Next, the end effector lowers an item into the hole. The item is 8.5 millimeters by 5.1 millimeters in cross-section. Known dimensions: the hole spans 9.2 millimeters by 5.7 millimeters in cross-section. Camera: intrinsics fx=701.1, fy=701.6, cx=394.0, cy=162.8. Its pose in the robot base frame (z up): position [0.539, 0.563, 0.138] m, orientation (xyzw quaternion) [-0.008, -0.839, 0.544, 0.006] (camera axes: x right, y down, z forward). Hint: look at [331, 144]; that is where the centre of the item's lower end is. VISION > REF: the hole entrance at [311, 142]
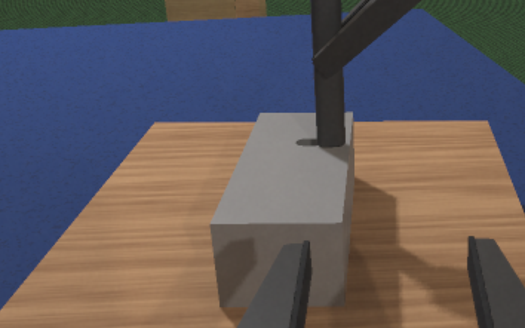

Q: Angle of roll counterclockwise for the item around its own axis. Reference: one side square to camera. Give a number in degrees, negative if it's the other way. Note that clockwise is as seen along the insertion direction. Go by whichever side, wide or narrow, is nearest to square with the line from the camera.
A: 7
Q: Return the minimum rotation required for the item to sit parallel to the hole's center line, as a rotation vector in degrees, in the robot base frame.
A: [0, 0, 0]
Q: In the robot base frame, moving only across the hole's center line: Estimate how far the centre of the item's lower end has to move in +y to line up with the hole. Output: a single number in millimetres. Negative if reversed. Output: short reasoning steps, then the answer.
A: Move right ≈ -6.1 mm, along [-1.00, -0.09, 0.00]
Move away from the camera ≈ 3.2 mm, along [0.09, -1.00, 0.00]
y: -6.1 × -0.09 + 3.2 × -1.0 = -2.7 mm
So: -2.7
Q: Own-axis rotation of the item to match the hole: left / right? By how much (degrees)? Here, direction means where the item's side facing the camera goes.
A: 12° left
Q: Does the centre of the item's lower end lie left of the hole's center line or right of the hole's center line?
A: Right
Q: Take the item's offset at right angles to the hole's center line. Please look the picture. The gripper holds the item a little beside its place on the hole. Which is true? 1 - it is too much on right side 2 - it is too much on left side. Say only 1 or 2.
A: 1
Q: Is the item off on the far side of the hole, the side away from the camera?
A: No
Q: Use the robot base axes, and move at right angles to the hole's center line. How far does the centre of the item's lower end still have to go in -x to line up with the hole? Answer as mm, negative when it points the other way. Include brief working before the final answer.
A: Move right ≈ -6.1 mm, along [-1.00, -0.09, 0.00]
Move away from the camera ≈ 3.2 mm, along [0.09, -1.00, 0.00]
x: -6.1 × -1.0 + 3.2 × 0.09 = 6.4 mm
So: -6.4
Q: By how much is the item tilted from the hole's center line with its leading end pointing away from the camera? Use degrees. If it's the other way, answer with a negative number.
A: 0
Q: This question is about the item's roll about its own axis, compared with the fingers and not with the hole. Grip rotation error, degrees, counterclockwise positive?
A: +12°
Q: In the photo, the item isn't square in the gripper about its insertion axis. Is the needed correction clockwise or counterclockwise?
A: Clockwise
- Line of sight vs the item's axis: 67°
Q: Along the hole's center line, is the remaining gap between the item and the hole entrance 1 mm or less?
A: Yes
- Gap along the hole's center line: 0.1 mm
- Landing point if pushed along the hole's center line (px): [331, 145]
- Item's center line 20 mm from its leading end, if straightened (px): [328, 80]
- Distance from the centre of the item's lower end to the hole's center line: 6.8 mm
